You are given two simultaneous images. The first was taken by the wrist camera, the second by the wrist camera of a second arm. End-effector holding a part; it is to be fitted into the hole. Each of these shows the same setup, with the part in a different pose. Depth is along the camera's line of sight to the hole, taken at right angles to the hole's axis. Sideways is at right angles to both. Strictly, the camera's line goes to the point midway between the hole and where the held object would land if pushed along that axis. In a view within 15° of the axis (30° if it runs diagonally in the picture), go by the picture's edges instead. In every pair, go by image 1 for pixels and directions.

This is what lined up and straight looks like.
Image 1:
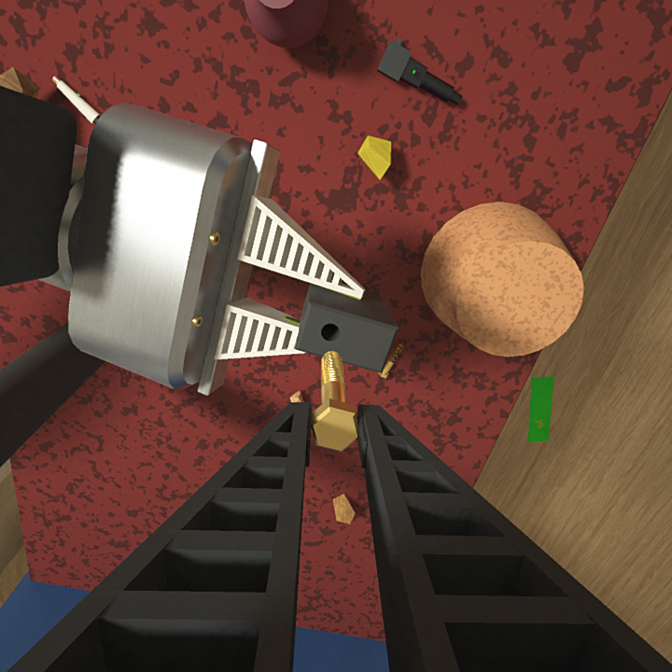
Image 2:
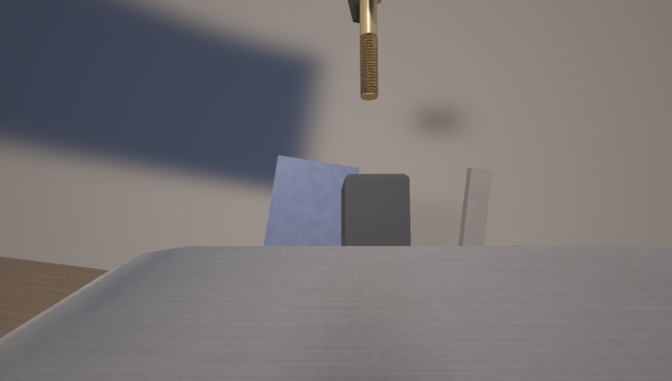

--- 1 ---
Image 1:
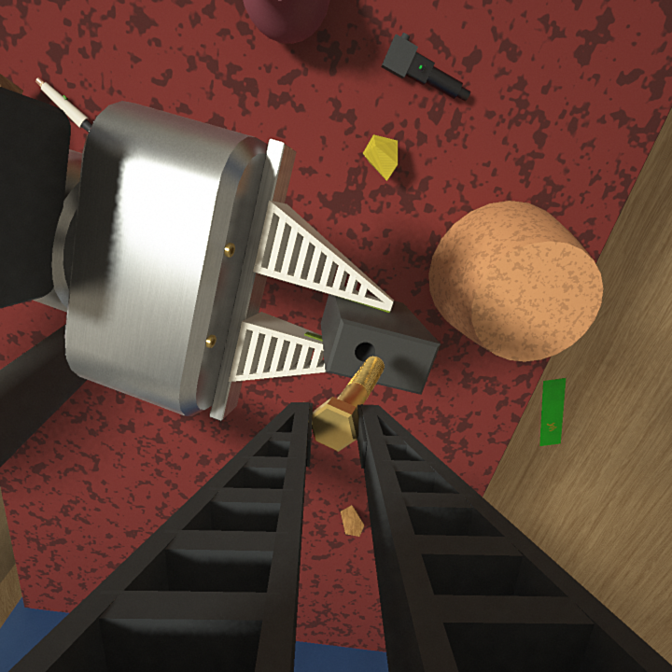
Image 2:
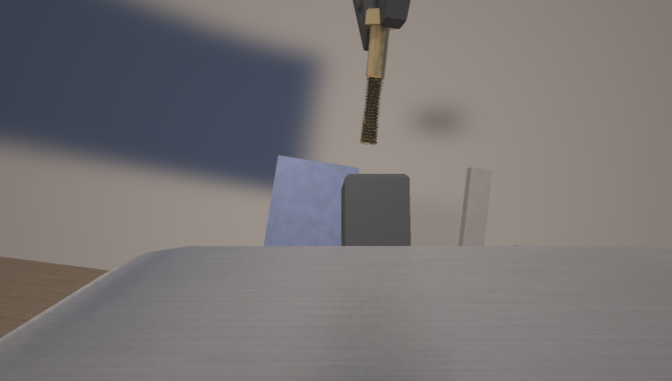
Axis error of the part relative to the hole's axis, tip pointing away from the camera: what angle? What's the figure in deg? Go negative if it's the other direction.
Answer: +10
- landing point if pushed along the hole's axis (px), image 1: [369, 351]
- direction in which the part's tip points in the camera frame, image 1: [0.31, -0.27, 0.91]

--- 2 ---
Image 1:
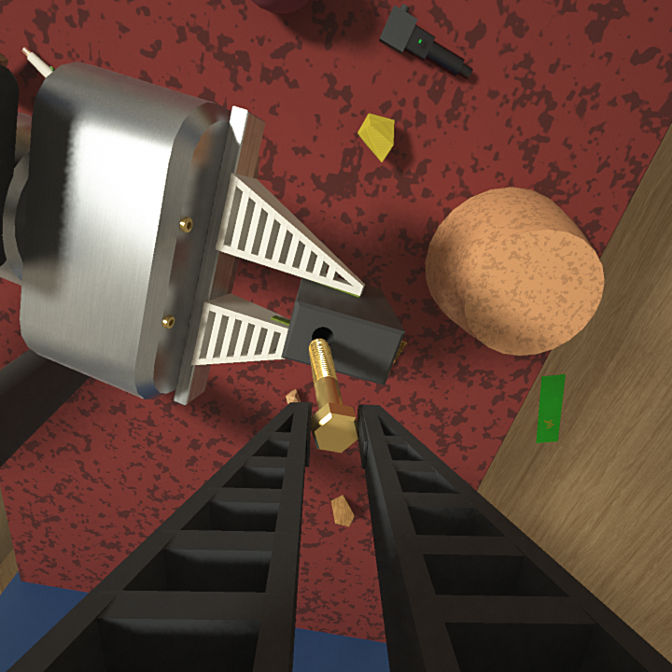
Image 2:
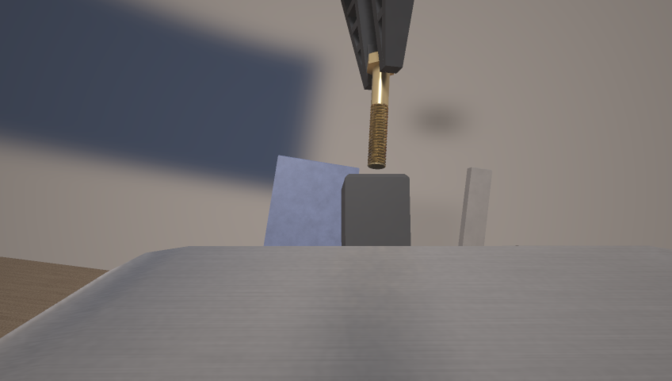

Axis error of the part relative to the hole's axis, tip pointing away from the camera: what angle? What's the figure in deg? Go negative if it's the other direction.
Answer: -6

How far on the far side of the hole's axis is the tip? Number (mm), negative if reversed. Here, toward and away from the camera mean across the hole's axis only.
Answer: +1.8
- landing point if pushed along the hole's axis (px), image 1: [319, 343]
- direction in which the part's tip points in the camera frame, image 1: [-0.13, -0.44, 0.89]

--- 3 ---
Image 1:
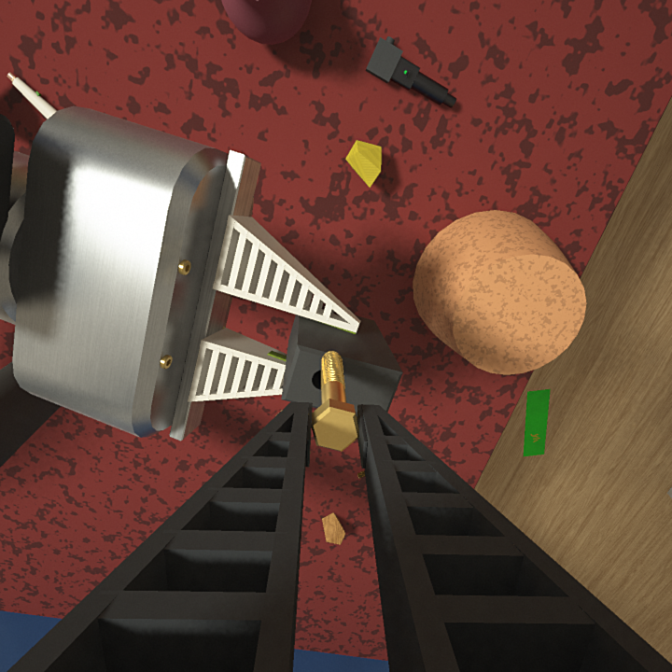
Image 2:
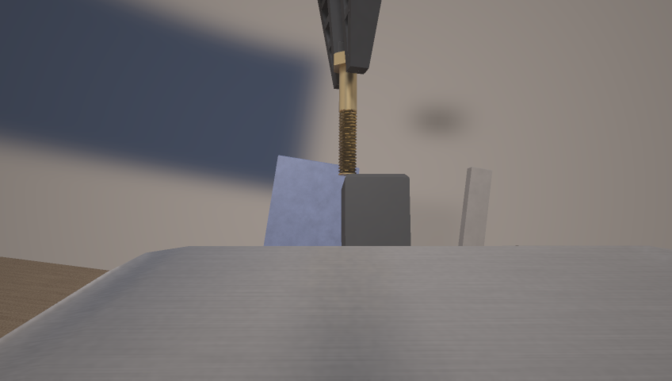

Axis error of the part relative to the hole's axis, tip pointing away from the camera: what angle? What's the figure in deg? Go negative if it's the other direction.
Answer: 0

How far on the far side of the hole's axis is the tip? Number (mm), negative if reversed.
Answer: -6.3
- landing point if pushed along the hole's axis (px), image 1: [331, 358]
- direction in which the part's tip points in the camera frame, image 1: [-0.03, -0.32, 0.95]

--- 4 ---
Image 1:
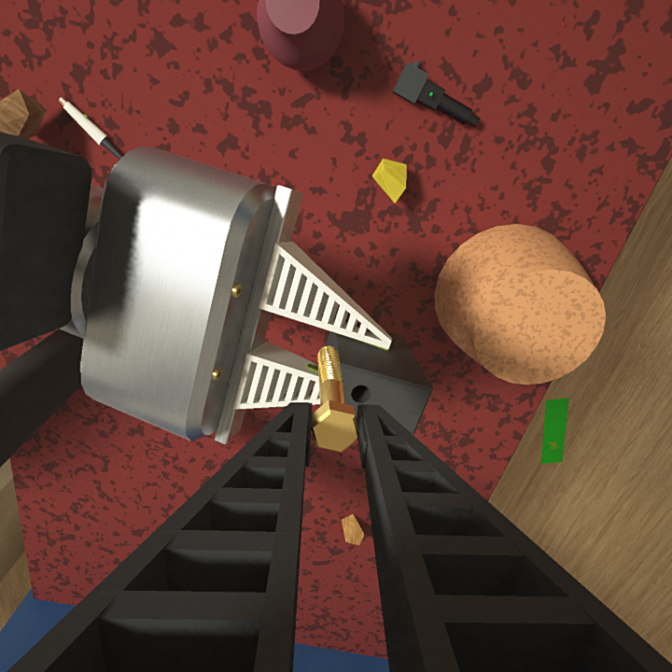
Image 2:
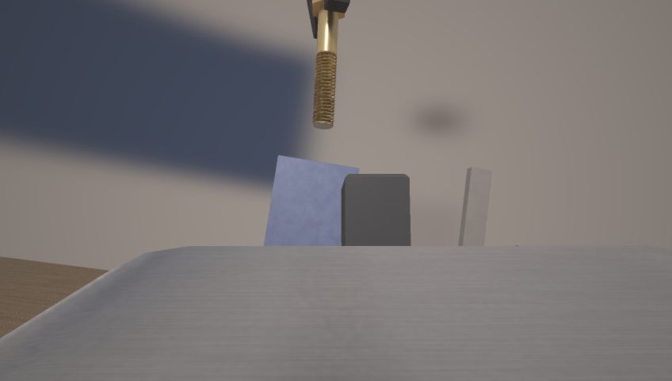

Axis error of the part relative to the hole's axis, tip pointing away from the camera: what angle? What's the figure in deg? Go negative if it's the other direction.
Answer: -3

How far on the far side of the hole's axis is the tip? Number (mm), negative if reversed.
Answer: -19.9
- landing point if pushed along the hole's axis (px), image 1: [327, 341]
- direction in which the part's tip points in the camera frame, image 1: [-0.06, -0.37, 0.93]

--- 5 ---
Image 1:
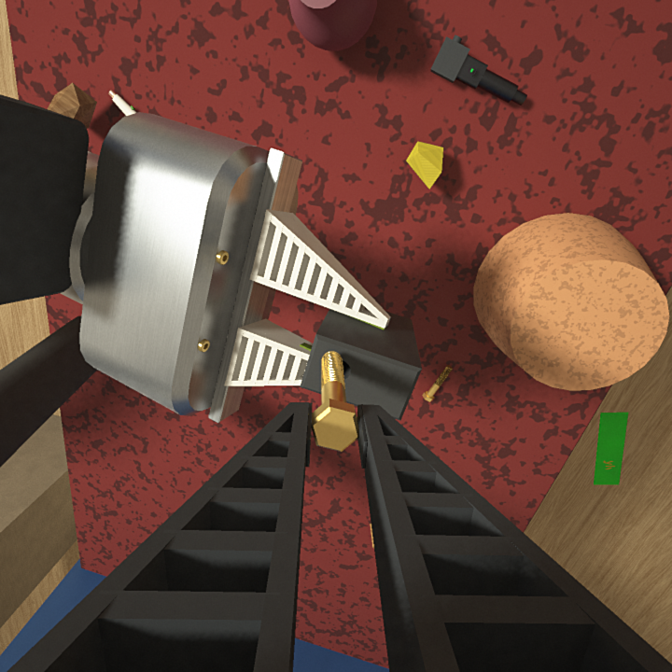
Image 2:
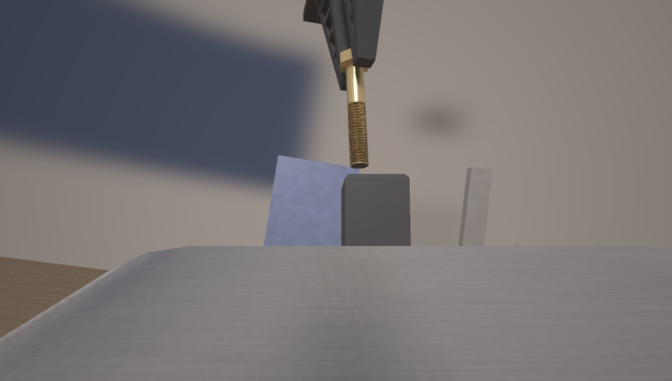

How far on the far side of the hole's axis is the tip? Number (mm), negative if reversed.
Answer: -3.7
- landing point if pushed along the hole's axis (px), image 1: [333, 356]
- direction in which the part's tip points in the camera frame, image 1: [-0.03, -0.32, 0.95]
